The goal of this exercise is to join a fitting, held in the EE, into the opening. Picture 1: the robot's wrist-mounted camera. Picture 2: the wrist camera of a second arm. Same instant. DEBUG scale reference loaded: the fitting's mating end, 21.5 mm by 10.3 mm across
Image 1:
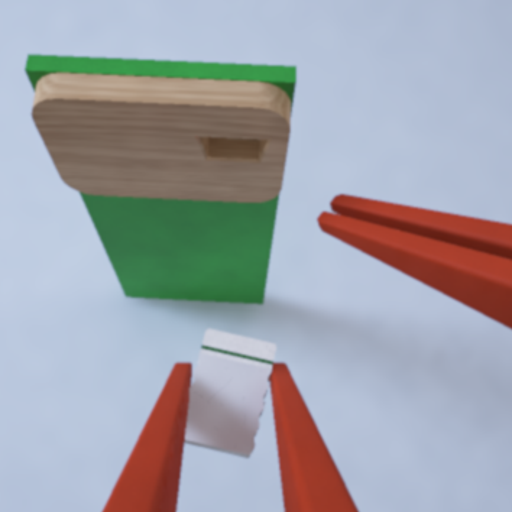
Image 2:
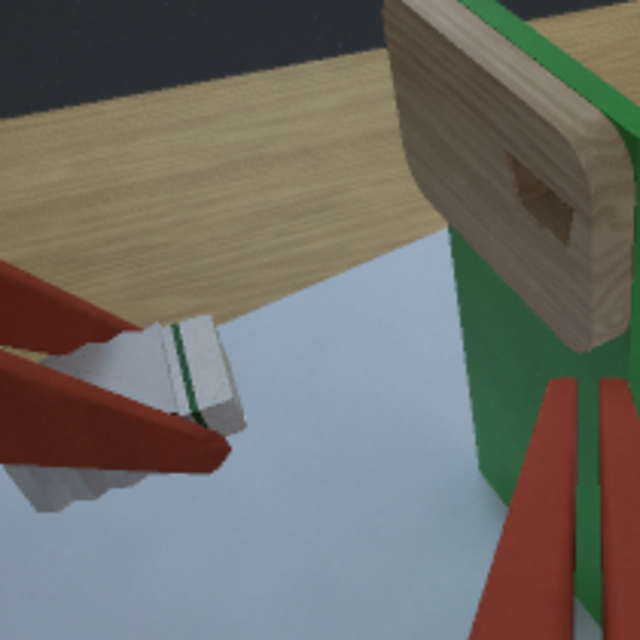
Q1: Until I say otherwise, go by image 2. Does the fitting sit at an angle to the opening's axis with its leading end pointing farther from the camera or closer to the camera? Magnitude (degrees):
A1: closer, 9 degrees

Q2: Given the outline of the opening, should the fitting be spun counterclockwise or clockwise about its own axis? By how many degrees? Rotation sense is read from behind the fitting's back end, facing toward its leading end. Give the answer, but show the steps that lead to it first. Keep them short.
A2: Across its leading end, its midline runs from (221, 355) to (238, 393)
Matched to the opening, that would run from (221, 355) to (238, 393)
So it's rolled about 0°
So: 0 degrees

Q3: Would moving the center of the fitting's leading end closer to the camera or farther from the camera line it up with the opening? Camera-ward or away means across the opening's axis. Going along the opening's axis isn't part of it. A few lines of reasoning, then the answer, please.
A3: Image 2: leading end at (230, 374), opening at (539, 204)
Image 1: leading end at (241, 340), opening at (233, 150)
Let g be the gap along the axis, d the offset away from image 2's camera, and s the offset downward in image 2
s ≈ 6.7 mm
In image 2 it looks 58.8 mm out along the axis: 0.91 g + 0.41 d - 0.01 s = 58.8
In image 1 it looks 6.1 mm across the axis (right is positive): -0.71 d + 0.7 s = 6.1
Solving: g = 65.6 mm, d = -2.0 mm
So: farther

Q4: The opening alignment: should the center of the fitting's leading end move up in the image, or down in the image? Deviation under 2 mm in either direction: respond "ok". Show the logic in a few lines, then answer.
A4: Leading end at (230, 374), opening at (539, 204)
Gap along the axis ≈ 65.5 mm
Pushed straight in, it lands at (556, 234)
Its miss has a component of 34.9 px down in the image
Scale that way ≈ 5.17 px/mm
Offset = 34.9 / 5.17 = 6.8 mm
So: up

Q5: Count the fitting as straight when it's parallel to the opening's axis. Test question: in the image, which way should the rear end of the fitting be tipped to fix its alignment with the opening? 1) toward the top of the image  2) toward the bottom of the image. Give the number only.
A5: 2
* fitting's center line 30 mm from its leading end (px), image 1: (218, 436)
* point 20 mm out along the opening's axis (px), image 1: (229, 202)
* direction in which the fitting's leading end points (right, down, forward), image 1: [0.23, -0.94, 0.26]
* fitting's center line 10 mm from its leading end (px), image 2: (169, 394)
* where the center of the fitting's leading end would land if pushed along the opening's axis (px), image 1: (250, 157)
